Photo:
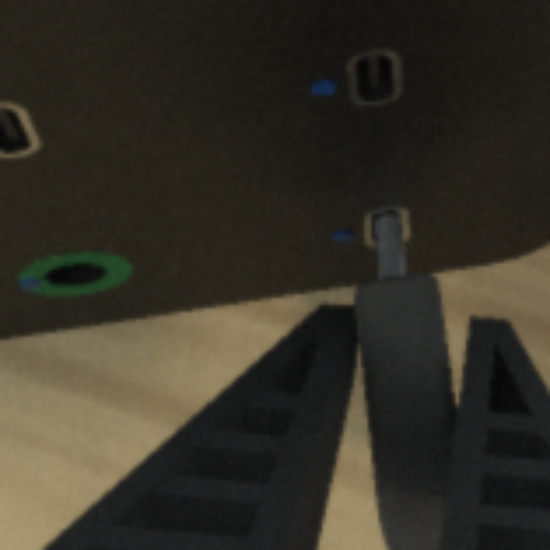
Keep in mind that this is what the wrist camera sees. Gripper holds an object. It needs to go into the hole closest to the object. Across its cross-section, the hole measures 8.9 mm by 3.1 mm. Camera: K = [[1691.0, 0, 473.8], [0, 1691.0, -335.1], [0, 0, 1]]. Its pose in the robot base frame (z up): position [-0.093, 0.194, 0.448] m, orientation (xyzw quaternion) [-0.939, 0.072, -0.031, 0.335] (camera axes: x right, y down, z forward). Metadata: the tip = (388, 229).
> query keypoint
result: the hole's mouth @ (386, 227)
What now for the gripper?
It's lined up and straight, so slide it straight in.
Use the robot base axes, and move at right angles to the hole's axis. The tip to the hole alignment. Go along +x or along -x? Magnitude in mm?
-x, 0.1 mm
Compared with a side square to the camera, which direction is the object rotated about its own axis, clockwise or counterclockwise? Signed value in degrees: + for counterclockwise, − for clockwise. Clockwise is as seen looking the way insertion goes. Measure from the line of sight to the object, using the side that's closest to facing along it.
-1.0
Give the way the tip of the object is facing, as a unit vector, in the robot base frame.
[0.00, 1.00, 0.00]
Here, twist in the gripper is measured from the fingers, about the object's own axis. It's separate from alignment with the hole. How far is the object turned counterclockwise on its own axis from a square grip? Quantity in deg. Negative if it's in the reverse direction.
-0.1
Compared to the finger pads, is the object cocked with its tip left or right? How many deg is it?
left, 13.7 degrees
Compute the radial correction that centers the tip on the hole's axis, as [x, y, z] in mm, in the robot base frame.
[-0.1, 0.0, 0.1]
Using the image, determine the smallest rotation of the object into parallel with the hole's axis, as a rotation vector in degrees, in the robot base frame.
[0, 0, 0]
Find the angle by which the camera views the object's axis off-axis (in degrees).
69.3 degrees
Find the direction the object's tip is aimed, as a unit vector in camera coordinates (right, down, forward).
[-0.15, -0.77, 0.62]
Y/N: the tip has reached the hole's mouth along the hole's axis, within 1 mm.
yes
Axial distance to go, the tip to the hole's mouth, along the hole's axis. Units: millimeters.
0.2 mm
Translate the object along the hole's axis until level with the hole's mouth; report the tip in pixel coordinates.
(387, 227)
